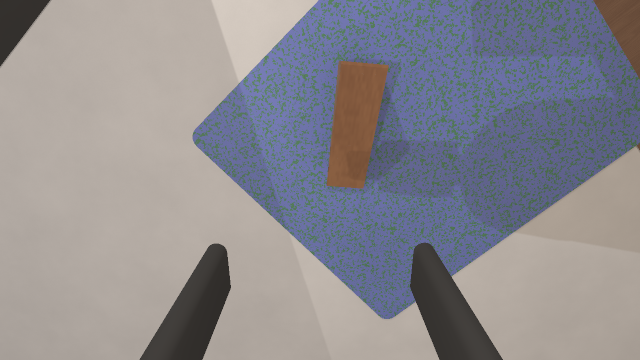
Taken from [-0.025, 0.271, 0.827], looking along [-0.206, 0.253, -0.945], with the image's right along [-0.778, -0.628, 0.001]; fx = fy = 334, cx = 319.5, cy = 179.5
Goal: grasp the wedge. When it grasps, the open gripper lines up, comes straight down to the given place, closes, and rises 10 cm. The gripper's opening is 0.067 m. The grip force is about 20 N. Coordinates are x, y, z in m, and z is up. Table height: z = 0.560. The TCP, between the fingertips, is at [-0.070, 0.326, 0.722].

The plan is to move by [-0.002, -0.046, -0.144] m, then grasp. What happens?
It's held firmly, and lifts cleanly.

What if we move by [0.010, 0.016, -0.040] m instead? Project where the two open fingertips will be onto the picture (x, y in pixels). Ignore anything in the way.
[214, 232] and [351, 232]

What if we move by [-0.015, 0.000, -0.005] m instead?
[264, 282] and [436, 281]

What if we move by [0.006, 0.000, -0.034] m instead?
[237, 219] and [382, 218]

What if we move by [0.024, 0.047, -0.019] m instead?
[136, 286] and [288, 286]

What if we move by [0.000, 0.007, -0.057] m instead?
[249, 215] and [375, 215]

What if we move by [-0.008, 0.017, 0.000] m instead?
[221, 308] and [395, 308]

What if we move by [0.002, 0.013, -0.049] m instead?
[235, 229] and [365, 228]
